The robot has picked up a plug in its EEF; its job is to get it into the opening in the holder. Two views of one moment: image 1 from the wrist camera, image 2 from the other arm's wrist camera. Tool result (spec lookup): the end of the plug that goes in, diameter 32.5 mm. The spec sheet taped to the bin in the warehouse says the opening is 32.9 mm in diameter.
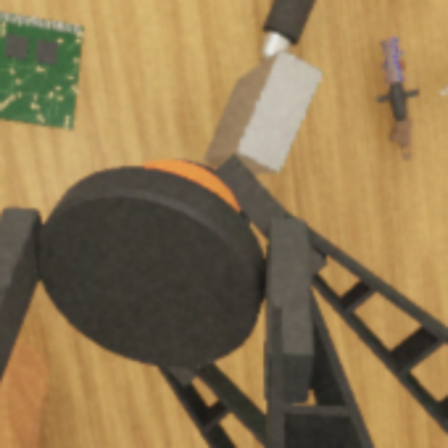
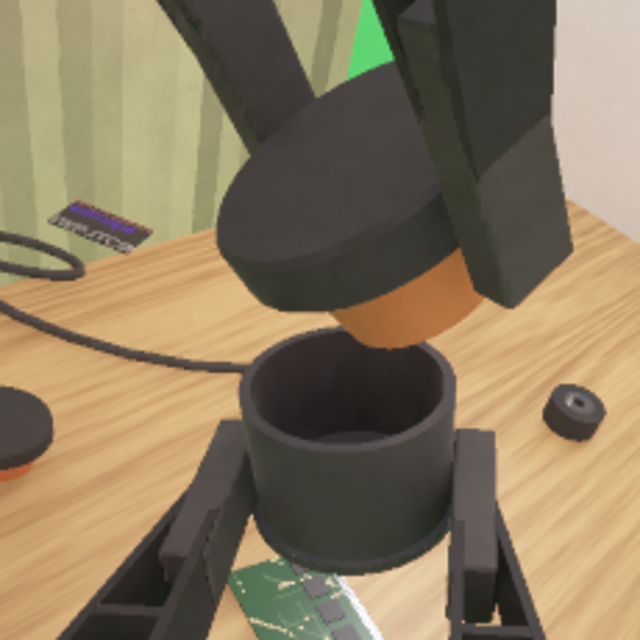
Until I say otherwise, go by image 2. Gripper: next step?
Swing the plug's tail end 25.7° to the right and 8.0° further from the camera, pivoting on its leading end. Shift the plug 13 mm to the left and 5 mm nearer to the camera. Then slide it straight in.
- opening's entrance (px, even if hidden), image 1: (168, 256)
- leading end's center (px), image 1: (178, 216)
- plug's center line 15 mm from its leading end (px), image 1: (158, 259)
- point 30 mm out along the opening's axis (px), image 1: (151, 294)
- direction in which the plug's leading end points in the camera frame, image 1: [0.23, -0.68, 0.69]
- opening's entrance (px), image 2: (348, 382)
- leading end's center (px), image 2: (422, 283)
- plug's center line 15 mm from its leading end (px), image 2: (379, 206)
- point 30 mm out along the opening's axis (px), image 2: (335, 207)
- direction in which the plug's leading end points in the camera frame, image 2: [0.42, 0.54, 0.72]
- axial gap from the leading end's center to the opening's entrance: 15 mm
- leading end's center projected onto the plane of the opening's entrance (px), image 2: (421, 363)
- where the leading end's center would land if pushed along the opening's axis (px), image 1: (184, 203)
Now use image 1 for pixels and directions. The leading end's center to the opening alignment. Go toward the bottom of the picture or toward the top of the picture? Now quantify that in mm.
13 mm down
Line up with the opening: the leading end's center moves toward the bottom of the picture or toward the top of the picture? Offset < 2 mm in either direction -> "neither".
down
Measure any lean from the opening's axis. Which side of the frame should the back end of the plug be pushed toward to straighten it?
Right
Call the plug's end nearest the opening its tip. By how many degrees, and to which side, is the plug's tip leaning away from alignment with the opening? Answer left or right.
10.4 degrees, right
